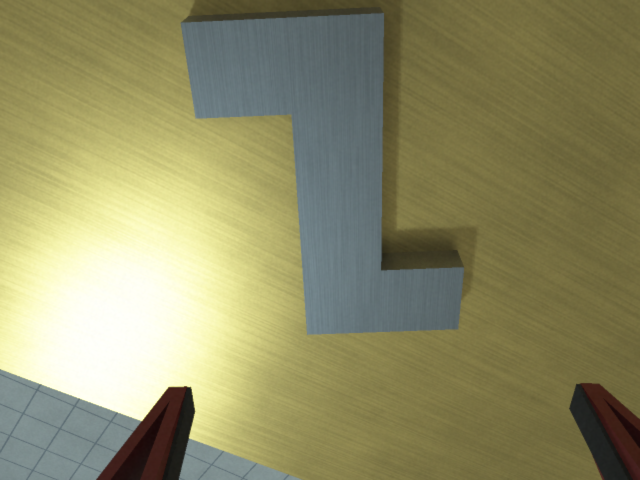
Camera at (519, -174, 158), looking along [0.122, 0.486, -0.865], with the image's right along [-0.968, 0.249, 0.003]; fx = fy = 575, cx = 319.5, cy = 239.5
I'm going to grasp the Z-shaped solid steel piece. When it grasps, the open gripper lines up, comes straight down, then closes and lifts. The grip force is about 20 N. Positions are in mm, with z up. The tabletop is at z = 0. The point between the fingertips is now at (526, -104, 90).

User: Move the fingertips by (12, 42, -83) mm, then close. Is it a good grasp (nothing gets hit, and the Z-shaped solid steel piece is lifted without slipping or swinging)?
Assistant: No

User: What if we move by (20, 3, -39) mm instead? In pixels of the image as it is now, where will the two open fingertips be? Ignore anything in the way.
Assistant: (147, 295) and (417, 293)

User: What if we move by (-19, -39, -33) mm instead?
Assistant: (252, 82) and (606, 79)
